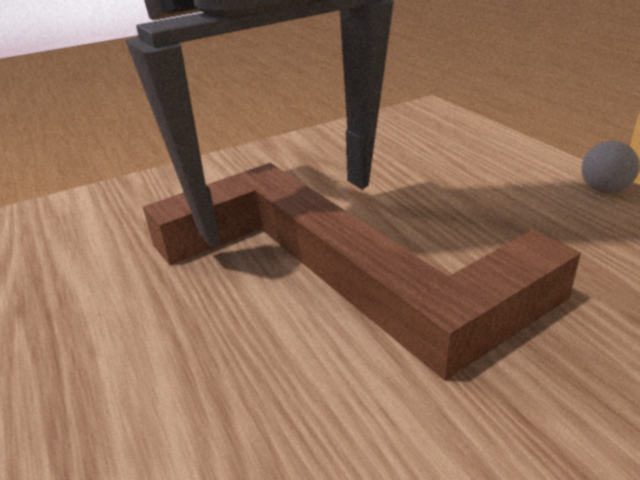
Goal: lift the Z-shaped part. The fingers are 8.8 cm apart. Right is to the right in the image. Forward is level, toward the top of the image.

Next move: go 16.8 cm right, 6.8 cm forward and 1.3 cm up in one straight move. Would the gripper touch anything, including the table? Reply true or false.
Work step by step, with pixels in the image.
Path of the gripper's tip: (289, 210) to (560, 124)
Height above the table: 1.3 cm to 2.6 cm
After 3.3 cm, a finger hits the Z-shaped part at (266, 198).
Answer: true
